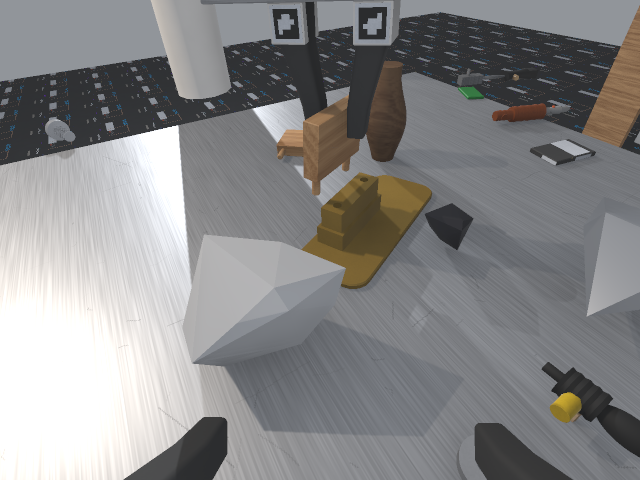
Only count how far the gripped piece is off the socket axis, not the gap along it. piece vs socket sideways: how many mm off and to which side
12.1 mm, left
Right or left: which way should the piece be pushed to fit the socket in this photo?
It should be pushed to the right.
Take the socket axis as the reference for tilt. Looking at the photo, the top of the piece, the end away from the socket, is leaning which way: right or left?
right
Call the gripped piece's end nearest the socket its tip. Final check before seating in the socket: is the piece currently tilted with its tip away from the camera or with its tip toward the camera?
It is tilted with its tip 2° away from the camera.
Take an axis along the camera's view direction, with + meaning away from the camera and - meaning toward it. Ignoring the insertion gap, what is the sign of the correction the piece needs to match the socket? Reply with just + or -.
-
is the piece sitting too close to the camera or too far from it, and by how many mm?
too far from the camera, 5.5 mm
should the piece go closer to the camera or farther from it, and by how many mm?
closer to the camera, 5.5 mm
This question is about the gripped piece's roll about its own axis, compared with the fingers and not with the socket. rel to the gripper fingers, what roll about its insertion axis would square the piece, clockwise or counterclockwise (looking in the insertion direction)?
counterclockwise
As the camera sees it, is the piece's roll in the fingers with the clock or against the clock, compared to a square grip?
with the clock
